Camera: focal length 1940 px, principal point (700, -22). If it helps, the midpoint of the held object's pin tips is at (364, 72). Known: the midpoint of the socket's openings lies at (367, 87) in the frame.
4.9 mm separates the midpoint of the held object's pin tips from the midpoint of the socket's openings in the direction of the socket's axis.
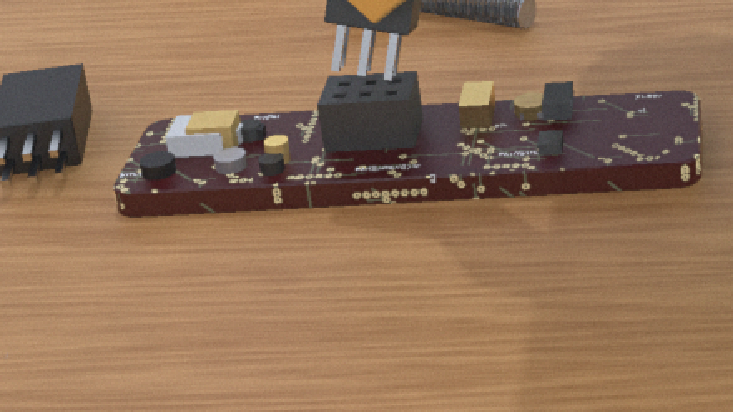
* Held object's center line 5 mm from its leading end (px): (367, 47)
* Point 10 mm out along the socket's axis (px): (361, 41)
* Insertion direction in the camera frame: [0.06, 0.92, 0.39]
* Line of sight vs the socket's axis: 65 degrees
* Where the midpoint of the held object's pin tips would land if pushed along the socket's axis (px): (367, 95)
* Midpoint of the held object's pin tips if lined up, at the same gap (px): (364, 65)
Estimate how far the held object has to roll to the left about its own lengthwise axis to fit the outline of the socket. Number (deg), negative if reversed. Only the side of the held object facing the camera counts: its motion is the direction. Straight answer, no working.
-1
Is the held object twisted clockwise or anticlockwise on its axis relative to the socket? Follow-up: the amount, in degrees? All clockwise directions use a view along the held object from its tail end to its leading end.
1 degree clockwise
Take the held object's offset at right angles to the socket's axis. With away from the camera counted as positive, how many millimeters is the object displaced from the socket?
-3.5 mm
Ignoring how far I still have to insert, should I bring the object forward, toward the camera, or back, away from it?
I should bring it back.
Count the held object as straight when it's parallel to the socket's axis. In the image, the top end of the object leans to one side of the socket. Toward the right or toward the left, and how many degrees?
Toward the right, 16°
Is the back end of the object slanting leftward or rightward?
It slants rightward.
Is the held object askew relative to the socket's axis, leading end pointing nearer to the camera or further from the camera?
Nearer
